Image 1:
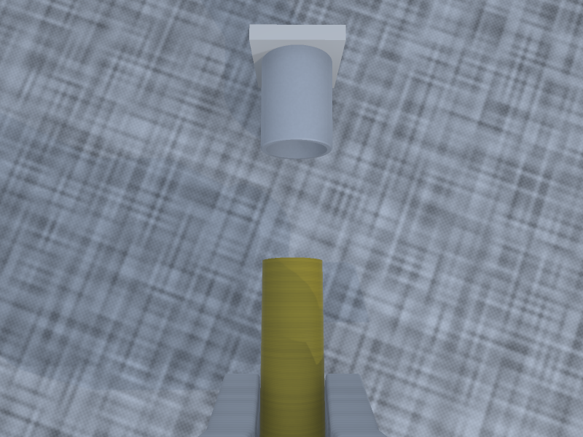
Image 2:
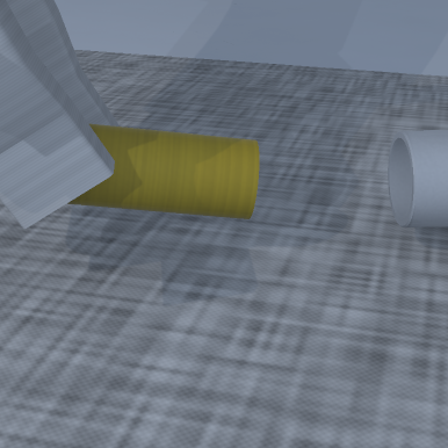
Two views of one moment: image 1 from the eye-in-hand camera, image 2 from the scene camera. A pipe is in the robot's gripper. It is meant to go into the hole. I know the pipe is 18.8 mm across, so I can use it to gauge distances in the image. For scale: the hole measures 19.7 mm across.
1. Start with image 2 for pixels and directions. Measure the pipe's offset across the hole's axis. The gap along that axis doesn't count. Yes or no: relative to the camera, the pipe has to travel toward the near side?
Yes
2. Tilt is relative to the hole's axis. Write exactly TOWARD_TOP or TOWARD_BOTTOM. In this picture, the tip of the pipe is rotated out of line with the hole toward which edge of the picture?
TOWARD_BOTTOM
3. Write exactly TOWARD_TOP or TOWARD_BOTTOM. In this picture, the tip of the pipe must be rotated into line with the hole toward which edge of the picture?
TOWARD_TOP
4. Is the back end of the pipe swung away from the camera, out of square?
No
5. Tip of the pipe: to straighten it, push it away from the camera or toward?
Toward
